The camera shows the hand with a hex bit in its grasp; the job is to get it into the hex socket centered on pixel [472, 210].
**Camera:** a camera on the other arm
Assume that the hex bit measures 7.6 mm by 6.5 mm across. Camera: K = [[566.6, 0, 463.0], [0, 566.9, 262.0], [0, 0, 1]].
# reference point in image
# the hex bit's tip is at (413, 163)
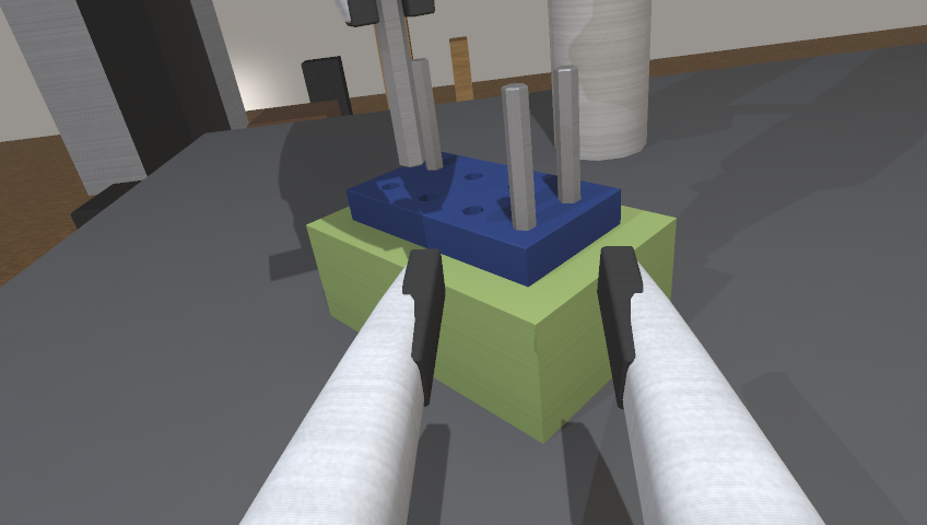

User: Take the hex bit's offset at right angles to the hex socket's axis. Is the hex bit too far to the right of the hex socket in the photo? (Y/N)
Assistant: N

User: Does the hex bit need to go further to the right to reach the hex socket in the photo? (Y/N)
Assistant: Y

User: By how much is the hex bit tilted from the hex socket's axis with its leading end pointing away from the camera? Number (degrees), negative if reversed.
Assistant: 0

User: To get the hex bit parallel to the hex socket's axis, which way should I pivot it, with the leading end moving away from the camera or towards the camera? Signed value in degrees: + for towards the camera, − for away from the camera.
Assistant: 0

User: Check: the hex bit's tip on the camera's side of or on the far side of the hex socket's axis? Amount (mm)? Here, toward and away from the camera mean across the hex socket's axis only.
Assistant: Camera's side, 25 mm

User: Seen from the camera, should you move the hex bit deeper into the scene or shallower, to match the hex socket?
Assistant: Deeper
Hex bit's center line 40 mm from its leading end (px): (387, 6)
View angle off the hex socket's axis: 66°
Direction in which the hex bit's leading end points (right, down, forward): [0.12, 0.87, 0.48]
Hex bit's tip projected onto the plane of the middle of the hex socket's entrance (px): (427, 250)
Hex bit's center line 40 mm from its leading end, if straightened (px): (387, 6)
